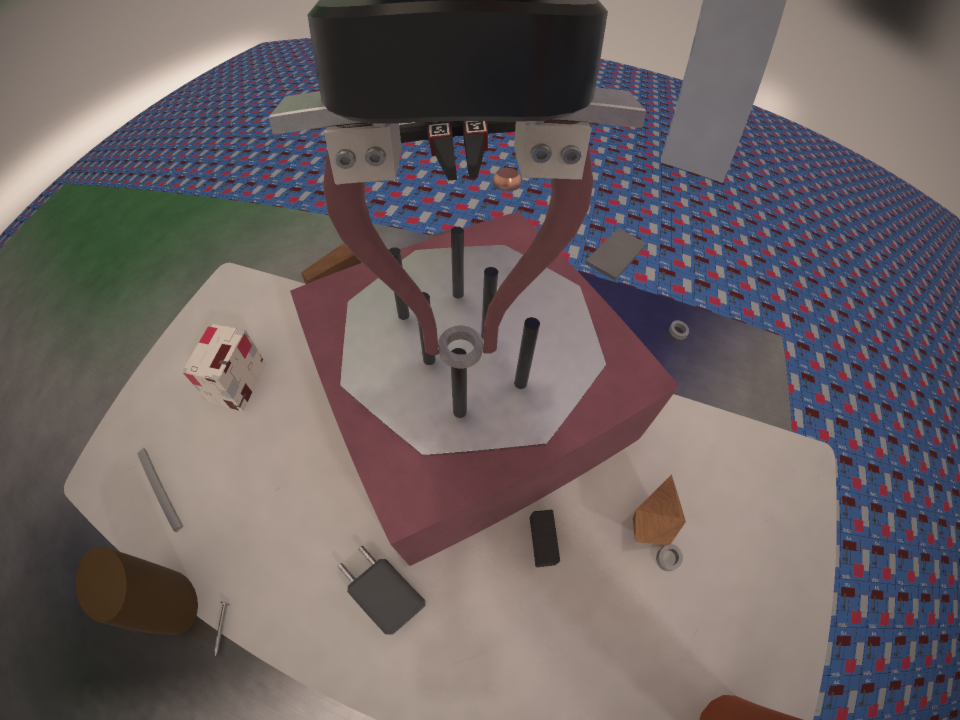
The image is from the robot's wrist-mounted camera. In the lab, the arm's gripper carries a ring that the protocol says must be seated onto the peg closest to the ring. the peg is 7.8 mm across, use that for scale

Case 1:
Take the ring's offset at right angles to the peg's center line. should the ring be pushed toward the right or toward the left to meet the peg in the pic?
toward the left
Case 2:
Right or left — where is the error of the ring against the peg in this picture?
Right
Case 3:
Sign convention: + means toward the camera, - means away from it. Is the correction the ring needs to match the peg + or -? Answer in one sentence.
The correction is -.
